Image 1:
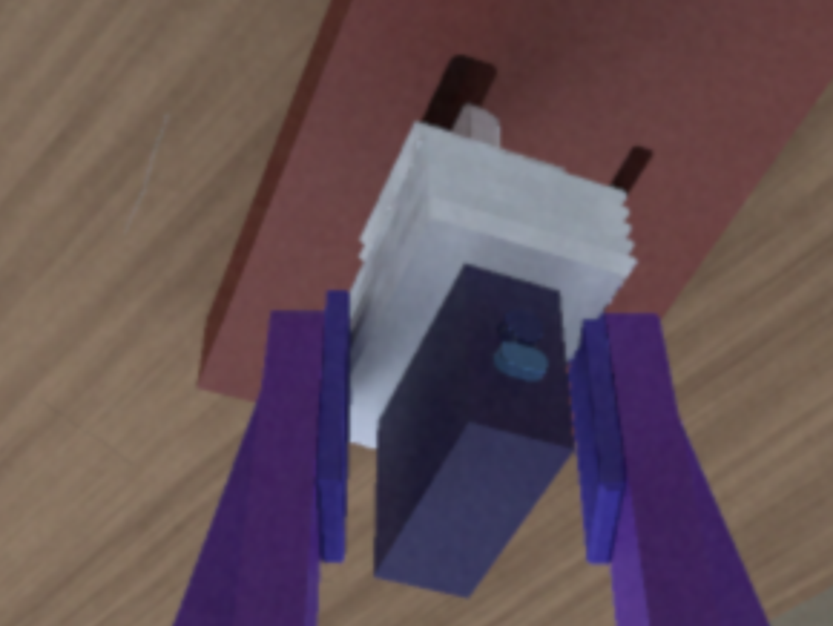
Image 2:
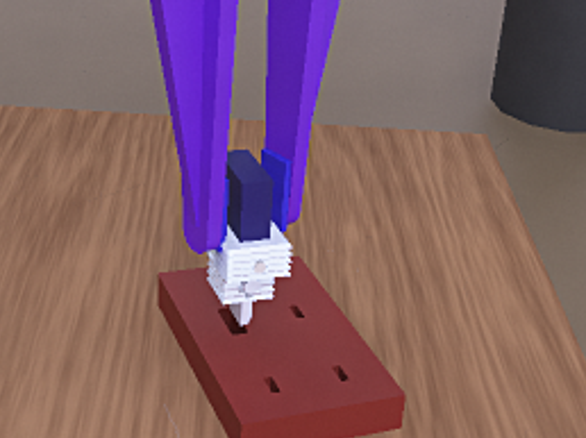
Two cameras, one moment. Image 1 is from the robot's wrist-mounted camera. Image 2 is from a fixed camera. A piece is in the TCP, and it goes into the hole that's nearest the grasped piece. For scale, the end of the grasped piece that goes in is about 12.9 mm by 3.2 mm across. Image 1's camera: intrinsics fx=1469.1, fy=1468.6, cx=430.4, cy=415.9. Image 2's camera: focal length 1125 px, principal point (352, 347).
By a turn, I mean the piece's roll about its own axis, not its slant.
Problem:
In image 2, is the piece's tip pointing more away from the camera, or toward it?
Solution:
Away
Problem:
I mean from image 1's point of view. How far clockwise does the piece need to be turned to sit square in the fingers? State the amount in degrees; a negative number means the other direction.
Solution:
-20.4
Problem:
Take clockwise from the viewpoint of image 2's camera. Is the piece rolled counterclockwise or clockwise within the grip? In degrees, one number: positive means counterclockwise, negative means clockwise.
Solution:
-20.4
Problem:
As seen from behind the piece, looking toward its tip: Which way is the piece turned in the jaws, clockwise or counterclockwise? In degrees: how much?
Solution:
Clockwise, 20.4°
